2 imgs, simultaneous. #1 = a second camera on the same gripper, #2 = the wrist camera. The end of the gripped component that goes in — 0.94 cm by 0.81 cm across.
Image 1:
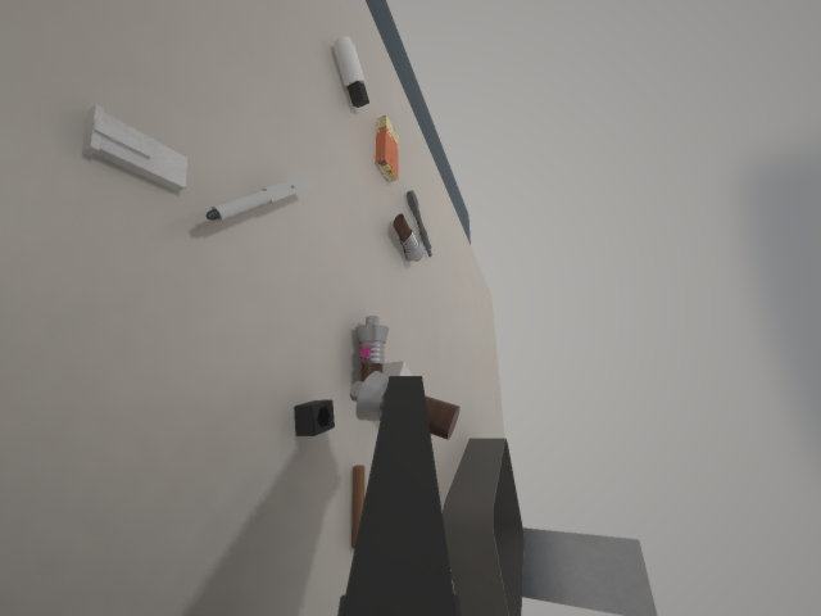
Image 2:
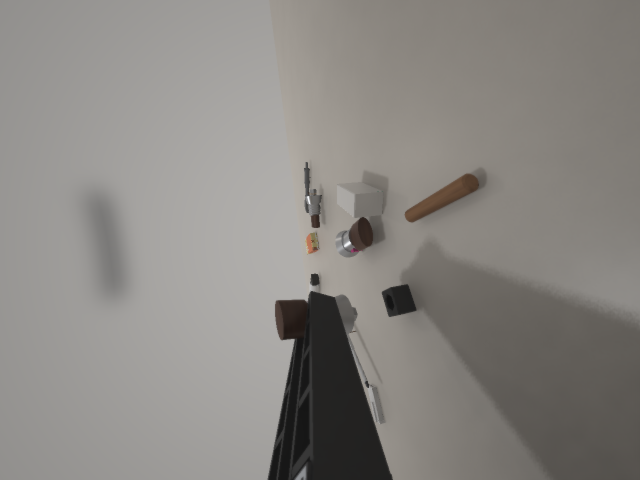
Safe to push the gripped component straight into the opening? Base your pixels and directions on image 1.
No. Tilt the gripped component's back end 18.7° toward the top of the picture and 7.8° toward the viewer, pivoting on its leading end. Turn it 14.9° clockwise, as seen from its back end. Move the gripped component 12 mm toward the bottom of the picture and 3 mm away from the viewer. Then guide it straight in.
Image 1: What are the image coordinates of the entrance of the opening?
(324, 416)
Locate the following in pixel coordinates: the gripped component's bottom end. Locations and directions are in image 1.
(354, 390)
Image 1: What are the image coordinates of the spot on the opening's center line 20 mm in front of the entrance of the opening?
(358, 415)
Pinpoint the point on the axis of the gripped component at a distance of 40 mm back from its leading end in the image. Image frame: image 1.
(434, 415)
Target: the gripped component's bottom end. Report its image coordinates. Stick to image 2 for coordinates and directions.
(353, 313)
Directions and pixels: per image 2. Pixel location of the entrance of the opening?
(389, 302)
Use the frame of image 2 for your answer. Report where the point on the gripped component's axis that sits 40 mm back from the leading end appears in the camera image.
(294, 318)
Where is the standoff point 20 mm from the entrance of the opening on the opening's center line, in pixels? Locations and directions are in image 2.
(358, 308)
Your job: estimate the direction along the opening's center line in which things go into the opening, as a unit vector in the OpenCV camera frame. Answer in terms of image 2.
[0.97, -0.13, 0.22]
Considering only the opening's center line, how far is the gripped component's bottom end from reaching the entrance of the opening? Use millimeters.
20 mm
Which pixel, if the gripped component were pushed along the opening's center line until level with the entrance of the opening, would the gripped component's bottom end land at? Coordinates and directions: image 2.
(382, 307)
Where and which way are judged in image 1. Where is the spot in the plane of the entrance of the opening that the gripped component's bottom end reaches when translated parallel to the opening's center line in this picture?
(320, 392)
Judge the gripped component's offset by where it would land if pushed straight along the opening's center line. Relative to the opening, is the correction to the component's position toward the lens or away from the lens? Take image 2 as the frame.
Toward the lens
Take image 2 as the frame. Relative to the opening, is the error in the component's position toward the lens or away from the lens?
Away from the lens
